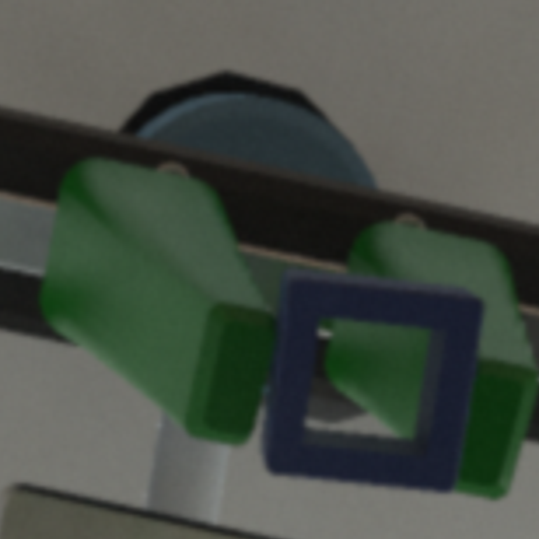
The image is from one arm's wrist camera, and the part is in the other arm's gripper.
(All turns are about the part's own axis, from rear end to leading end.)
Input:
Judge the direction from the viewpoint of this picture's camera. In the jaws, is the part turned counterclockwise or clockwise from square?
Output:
counterclockwise

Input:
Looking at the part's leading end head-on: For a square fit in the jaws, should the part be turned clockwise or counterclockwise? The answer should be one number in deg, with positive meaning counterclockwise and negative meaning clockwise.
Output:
-6

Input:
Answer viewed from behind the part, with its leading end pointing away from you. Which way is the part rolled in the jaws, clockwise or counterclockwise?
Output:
clockwise
